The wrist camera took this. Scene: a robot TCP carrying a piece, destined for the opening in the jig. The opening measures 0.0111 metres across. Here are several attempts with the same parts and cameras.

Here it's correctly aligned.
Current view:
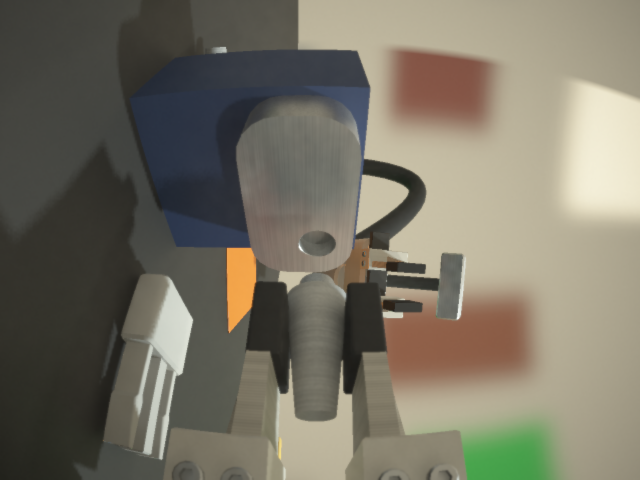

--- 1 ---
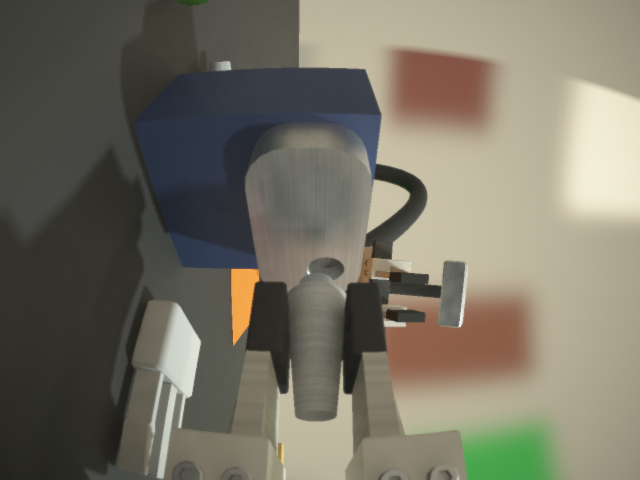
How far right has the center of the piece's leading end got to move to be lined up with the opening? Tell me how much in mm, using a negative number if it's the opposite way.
2.6

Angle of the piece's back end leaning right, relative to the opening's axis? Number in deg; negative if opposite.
0

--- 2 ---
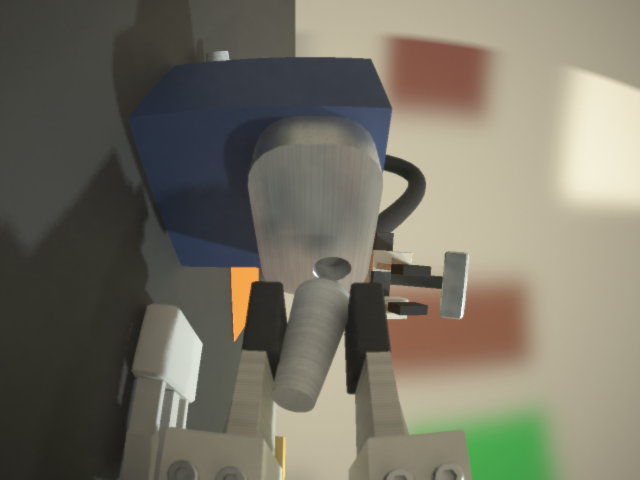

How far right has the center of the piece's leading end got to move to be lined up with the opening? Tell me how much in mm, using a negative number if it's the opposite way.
1.7

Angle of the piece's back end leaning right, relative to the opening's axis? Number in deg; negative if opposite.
-11

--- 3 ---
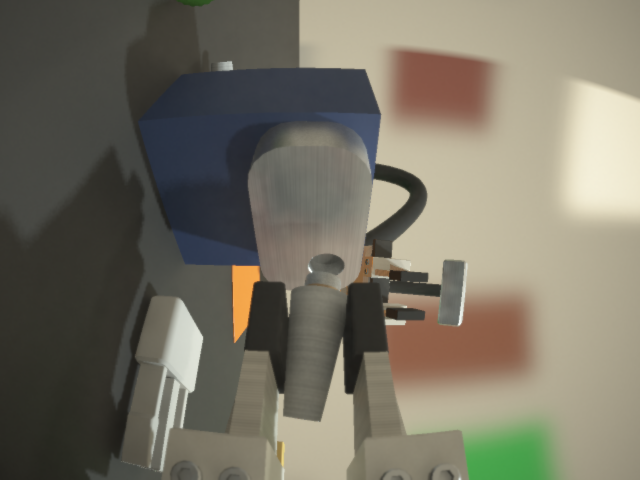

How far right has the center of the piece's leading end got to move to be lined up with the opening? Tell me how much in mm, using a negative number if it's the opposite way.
0.9

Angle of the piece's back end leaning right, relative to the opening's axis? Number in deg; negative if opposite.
-8

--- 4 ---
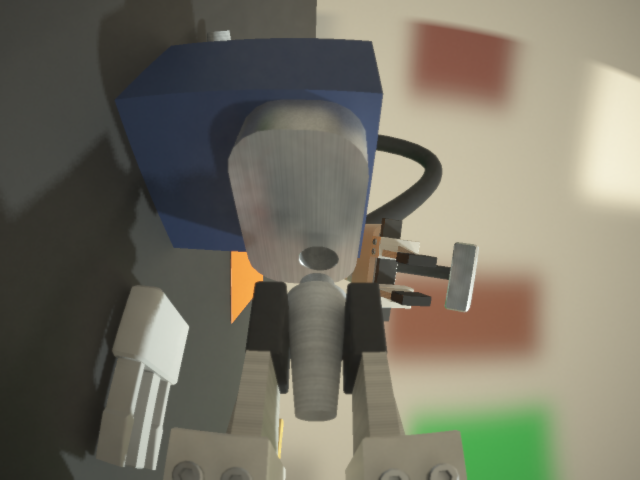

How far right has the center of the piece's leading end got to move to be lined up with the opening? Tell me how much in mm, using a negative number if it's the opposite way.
0.0

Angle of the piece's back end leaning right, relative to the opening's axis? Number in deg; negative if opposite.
3

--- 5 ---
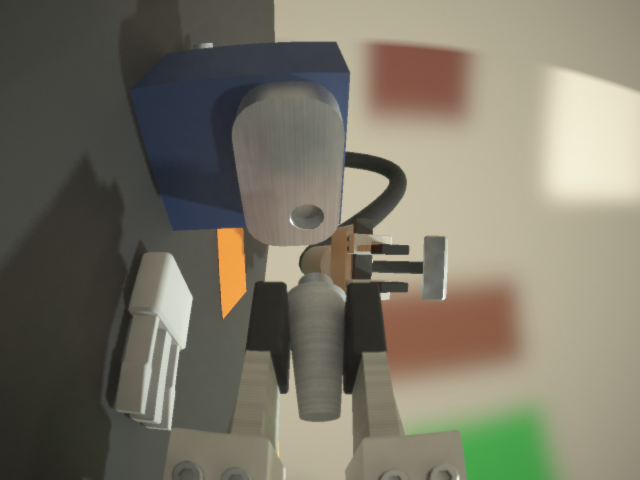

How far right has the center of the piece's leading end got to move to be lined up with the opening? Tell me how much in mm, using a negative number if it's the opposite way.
-1.2

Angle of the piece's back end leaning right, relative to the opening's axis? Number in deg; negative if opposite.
-2

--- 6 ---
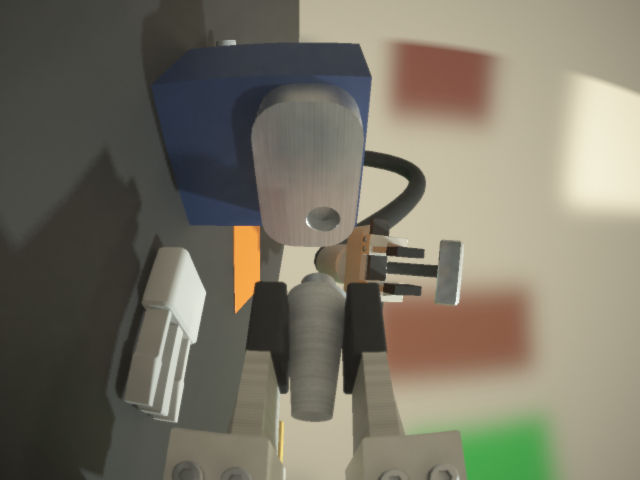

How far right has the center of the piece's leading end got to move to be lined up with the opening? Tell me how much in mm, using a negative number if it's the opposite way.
1.5

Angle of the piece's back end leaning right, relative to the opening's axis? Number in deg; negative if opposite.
-2
